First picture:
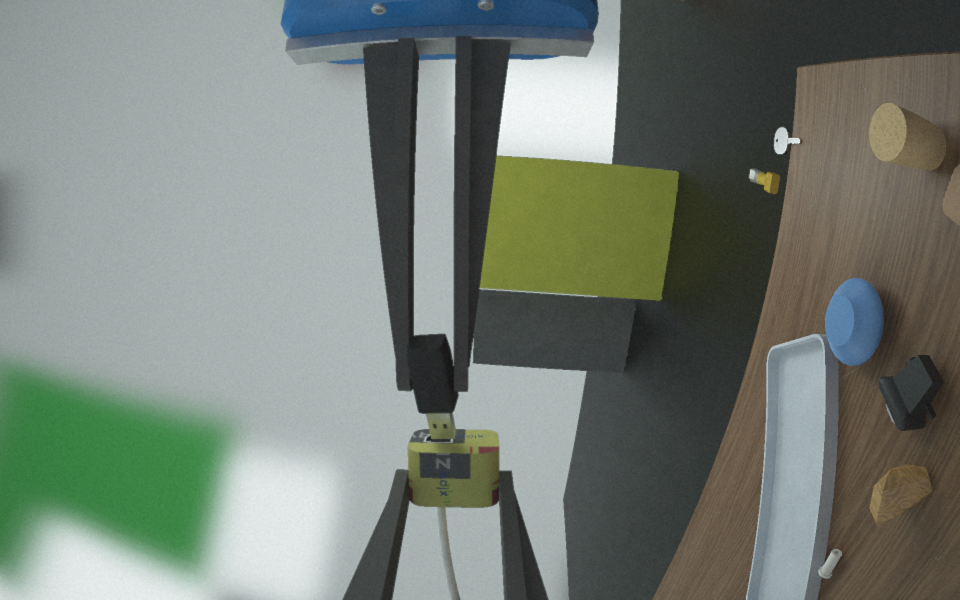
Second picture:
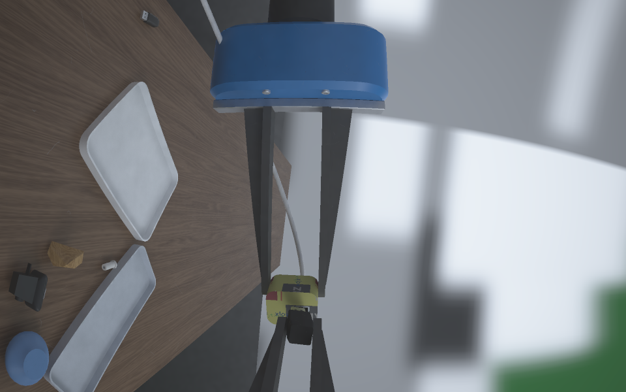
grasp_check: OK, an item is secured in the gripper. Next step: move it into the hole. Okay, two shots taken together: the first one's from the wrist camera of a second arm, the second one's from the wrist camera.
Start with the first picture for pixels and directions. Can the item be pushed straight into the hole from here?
No. Tilt the item's back end 9° right and 18° away from the camera, pivoting on its tip. Twist it 8° counterclockwise, as seen from its back end. Move the item 2.1 mm left and 1.3 mm away from the camera. Then guide it straight in.
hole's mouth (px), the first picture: (438,438)
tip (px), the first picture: (444,432)
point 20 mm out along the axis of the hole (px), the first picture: (438,383)
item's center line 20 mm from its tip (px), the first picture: (435,384)
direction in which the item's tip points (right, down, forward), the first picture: [0.12, 0.93, 0.35]
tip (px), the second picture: (297,313)
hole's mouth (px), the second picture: (300,312)
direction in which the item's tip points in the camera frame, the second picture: [-0.10, 0.08, 0.99]
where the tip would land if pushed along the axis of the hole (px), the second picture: (297,310)
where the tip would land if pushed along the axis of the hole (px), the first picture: (444,439)

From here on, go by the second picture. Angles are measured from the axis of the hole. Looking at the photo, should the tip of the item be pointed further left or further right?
It should be pointed further right.

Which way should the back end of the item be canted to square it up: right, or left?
It should be canted left.
